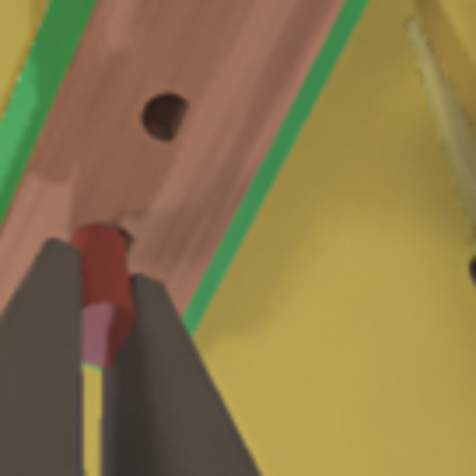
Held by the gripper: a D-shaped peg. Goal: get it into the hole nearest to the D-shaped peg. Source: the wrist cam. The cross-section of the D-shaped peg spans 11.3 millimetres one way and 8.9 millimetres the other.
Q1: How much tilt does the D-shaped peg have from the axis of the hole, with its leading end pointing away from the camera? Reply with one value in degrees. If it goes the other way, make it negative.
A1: 1
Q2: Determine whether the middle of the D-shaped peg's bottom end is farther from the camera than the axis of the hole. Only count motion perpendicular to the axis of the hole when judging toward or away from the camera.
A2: no
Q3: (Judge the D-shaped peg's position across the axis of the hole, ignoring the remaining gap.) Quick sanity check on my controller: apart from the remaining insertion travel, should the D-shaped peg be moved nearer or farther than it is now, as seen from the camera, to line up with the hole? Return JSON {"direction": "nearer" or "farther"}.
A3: {"direction": "farther"}
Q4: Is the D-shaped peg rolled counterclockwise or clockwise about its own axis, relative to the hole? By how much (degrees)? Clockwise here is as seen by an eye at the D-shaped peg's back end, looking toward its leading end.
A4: 3° clockwise
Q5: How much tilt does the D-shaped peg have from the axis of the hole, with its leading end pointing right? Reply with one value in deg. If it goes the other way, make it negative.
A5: -2
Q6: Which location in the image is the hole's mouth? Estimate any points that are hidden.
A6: (102, 254)
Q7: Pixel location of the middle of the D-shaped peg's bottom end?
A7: (96, 252)
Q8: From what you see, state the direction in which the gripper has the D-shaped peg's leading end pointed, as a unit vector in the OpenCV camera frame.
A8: [-0.03, -0.34, 0.94]
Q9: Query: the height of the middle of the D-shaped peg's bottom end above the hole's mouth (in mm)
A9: 3.5
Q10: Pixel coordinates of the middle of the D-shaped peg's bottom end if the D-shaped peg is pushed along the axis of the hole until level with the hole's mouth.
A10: (96, 243)
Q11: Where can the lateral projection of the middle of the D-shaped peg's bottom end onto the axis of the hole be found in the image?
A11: (103, 263)
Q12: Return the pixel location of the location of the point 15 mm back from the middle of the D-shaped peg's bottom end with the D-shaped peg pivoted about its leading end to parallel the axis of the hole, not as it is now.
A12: (97, 295)
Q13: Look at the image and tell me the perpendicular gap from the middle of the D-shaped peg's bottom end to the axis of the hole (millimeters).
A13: 2.5
